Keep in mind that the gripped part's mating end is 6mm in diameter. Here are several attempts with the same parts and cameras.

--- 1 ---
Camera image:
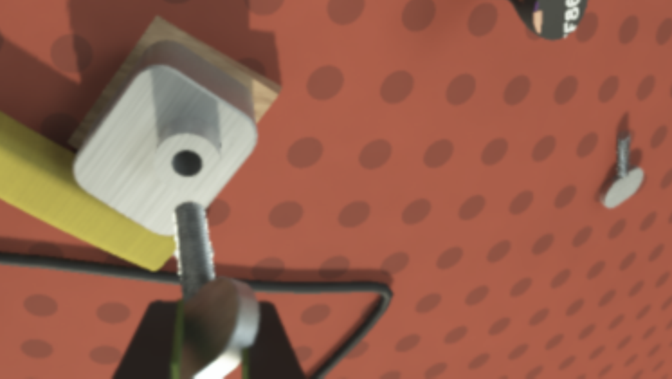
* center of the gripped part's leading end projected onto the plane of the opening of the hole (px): (194, 160)

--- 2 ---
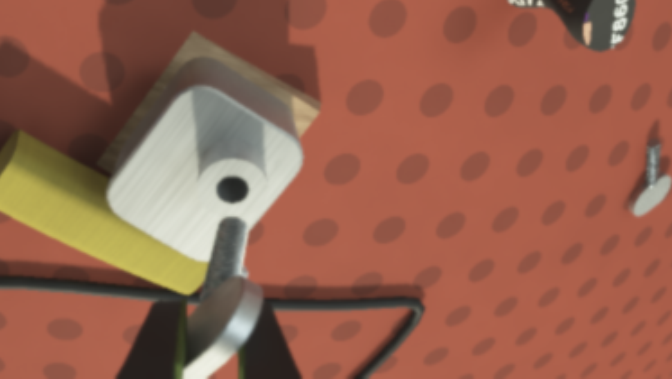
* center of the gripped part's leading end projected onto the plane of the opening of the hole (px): (232, 195)

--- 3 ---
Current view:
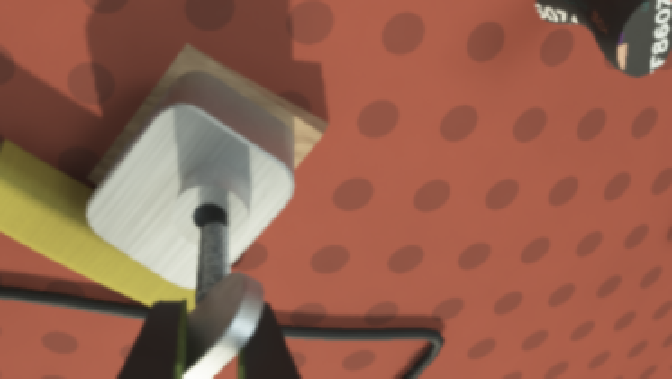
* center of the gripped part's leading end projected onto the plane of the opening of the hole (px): (215, 231)

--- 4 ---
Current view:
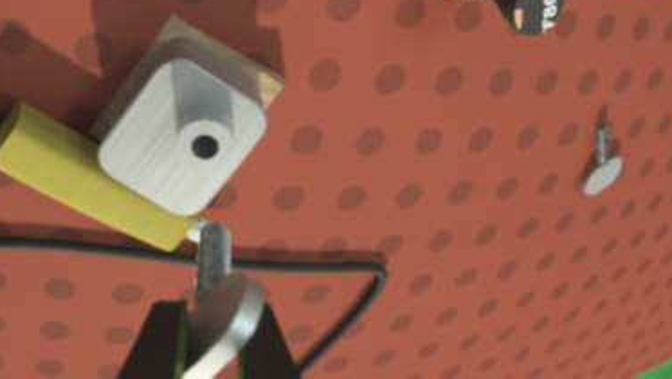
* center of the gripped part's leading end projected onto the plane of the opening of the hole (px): (214, 153)

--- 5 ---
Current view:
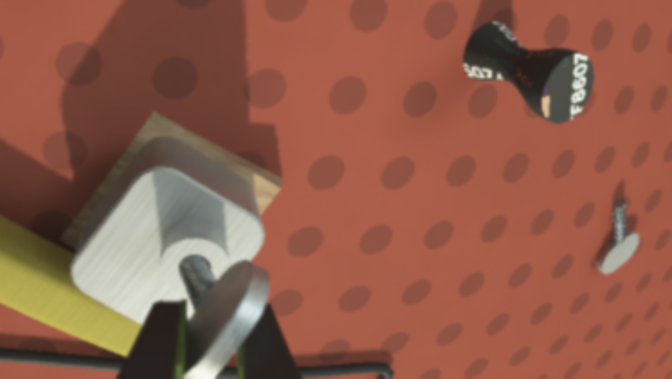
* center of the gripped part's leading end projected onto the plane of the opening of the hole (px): (192, 245)
